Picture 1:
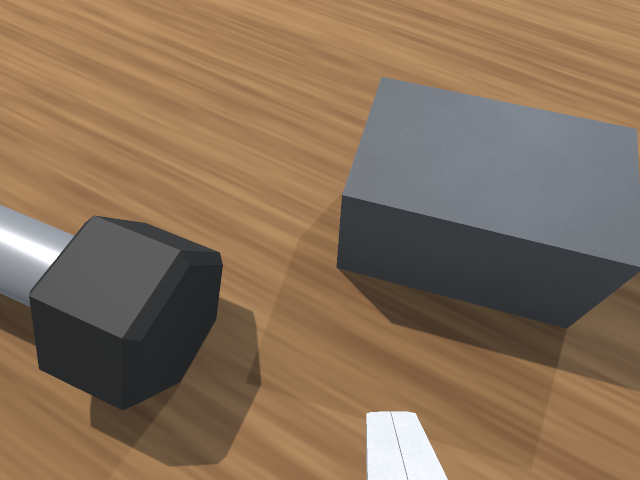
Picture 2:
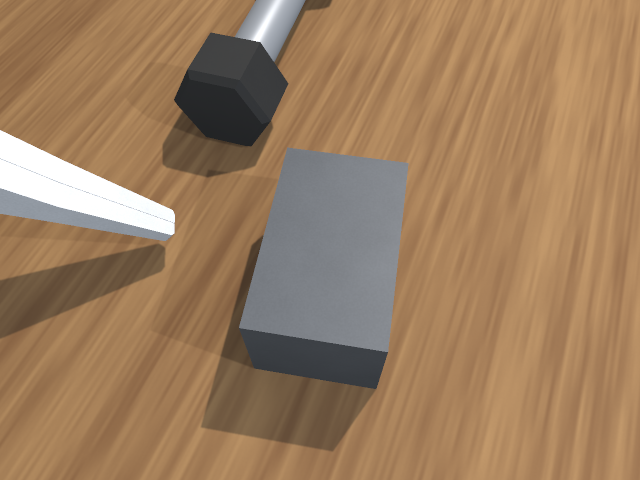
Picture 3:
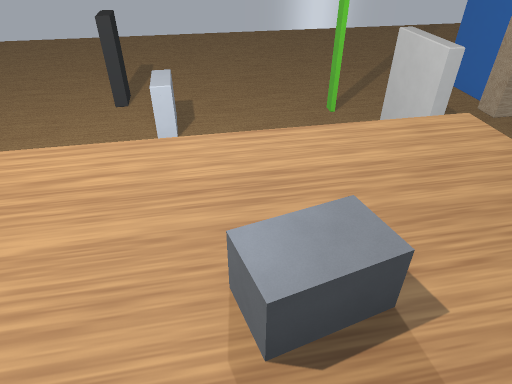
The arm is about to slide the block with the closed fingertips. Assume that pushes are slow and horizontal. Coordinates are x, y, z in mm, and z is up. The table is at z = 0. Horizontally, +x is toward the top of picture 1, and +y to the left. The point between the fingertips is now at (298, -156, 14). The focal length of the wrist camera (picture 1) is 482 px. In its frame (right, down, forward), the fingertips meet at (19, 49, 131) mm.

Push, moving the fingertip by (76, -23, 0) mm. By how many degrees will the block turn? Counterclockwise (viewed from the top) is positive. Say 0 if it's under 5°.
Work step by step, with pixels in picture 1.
The push goes from (389, 418) to (439, 193).
In picture 1, it goes mostly up.
The center of mass is at (474, 203). Projected to the push's height, it's at (468, 216).
The push's line passes left of the center of mass.
Pushing up, left of the center of mass, turns it clockwise.
Answer: -21

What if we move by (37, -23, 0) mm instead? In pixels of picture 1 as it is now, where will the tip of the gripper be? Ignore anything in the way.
(456, 295)

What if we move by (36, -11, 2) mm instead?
(419, 295)
